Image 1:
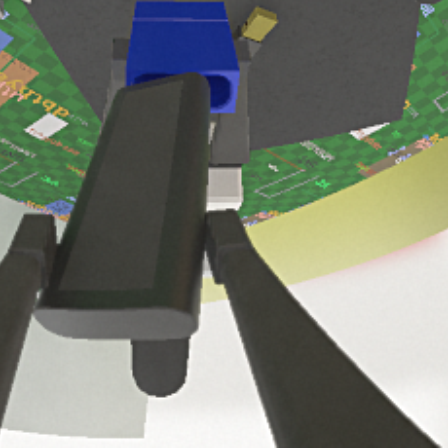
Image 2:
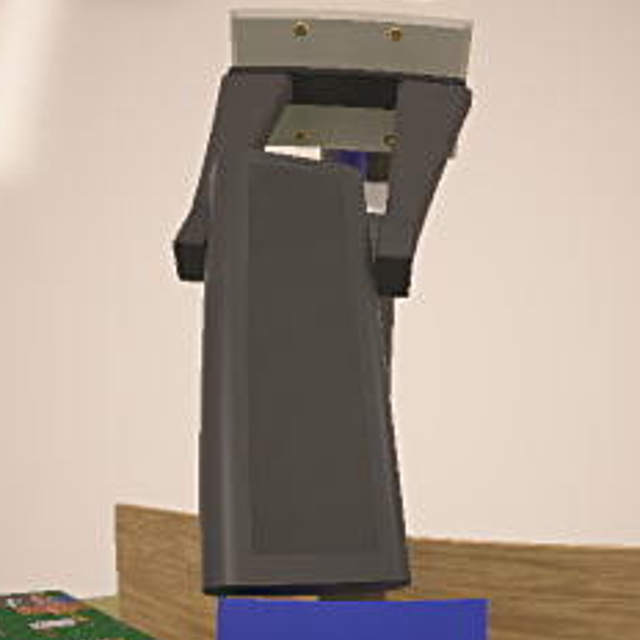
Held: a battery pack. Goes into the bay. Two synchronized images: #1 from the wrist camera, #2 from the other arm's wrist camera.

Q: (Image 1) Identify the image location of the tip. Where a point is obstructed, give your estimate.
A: (161, 95)
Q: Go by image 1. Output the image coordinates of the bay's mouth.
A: (181, 92)
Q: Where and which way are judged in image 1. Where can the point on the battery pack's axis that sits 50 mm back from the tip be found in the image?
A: (142, 191)
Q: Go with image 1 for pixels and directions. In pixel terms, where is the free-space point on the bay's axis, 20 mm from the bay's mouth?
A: (182, 129)
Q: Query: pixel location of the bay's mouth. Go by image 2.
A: (352, 601)
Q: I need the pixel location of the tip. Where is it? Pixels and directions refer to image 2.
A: (308, 591)
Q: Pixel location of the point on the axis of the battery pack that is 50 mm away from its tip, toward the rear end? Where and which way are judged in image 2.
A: (293, 331)
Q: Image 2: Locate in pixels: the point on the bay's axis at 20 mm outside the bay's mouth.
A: (352, 485)
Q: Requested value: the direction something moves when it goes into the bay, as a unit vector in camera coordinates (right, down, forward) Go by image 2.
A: [0.00, 0.93, -0.36]
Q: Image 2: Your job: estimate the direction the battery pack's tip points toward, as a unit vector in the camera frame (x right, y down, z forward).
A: [0.09, 0.89, -0.45]
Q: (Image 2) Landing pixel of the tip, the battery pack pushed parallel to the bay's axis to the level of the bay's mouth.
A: (308, 601)
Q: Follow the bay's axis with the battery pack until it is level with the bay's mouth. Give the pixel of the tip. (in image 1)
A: (162, 92)
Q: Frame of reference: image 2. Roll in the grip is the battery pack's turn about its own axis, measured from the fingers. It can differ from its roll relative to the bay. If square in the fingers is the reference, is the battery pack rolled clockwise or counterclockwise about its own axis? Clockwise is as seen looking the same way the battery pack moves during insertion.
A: counterclockwise
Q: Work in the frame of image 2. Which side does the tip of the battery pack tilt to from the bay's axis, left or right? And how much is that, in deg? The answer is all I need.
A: right, 5 degrees
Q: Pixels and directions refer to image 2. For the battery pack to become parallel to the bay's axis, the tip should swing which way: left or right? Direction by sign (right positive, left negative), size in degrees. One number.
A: -5
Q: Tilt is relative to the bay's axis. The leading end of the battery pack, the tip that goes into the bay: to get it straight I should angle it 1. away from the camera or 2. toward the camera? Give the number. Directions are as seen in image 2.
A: 1
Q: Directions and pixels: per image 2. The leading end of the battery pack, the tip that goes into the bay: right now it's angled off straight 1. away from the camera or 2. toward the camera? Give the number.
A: 2
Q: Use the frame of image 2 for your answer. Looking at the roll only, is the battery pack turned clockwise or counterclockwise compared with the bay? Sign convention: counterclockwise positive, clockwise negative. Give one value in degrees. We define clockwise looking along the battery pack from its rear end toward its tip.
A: 20
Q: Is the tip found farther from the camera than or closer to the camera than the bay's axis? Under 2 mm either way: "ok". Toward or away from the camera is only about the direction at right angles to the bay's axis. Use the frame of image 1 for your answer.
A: ok
